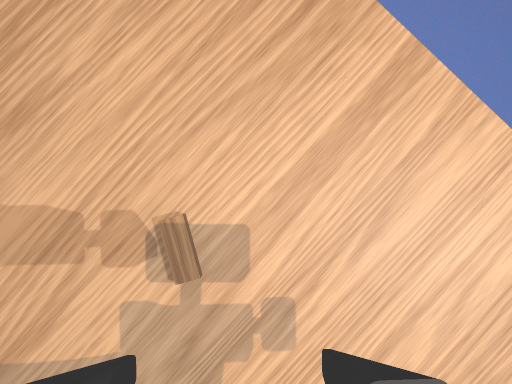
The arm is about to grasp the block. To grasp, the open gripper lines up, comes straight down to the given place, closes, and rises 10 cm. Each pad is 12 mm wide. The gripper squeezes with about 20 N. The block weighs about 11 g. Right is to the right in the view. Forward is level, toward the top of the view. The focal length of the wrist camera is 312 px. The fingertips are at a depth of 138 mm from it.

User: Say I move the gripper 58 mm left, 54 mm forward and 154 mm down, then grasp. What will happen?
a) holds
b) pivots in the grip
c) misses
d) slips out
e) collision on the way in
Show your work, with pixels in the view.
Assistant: Open fingertips: (133, 217) and (222, 215)
Their height above the table: 8 mm
Way in: clear.
The fingers overlap it by 5 mm from their tips.
Width at the pads: 24 mm
Once gripped, the pads press on it about 5° from head-on.
Weight: about 11 g
Center of mass: (180, 248), 28 mm horizontally from the middle of where it's gripped
The pads can hold that.
Answer: a
